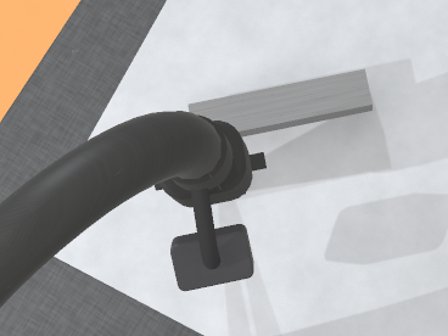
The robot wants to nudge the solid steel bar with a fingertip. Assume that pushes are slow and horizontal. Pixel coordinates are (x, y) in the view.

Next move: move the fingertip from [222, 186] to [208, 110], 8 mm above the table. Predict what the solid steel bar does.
It slides, and turns clockwise by about 25° (seen from above).
